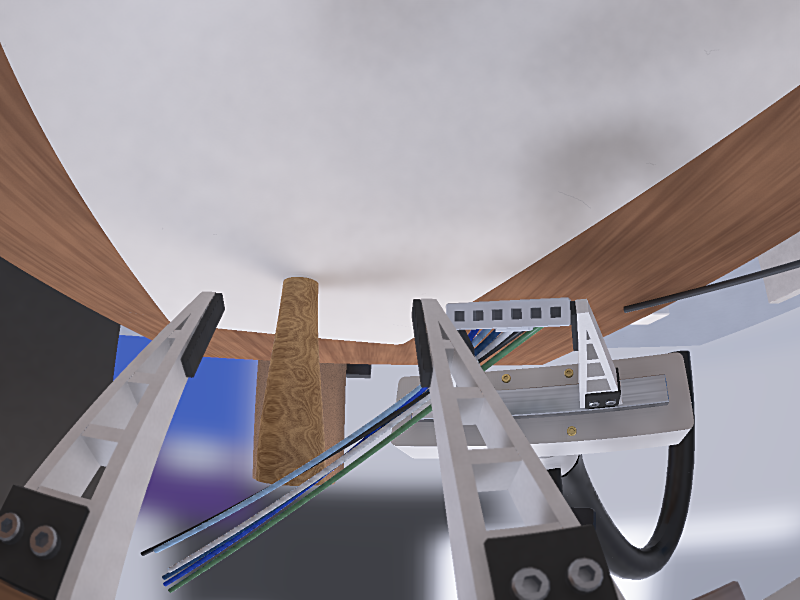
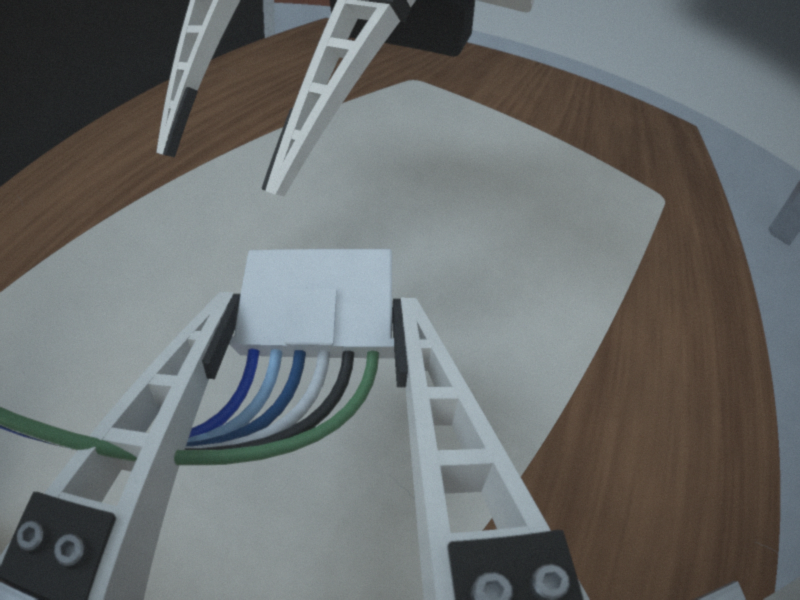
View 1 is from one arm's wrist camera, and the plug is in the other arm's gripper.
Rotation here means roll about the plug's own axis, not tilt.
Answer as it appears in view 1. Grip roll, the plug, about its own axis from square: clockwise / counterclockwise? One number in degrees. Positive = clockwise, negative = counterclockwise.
4
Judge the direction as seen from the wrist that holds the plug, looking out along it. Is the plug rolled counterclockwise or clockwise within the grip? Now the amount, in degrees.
counterclockwise, 4°
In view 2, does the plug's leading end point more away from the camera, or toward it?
away
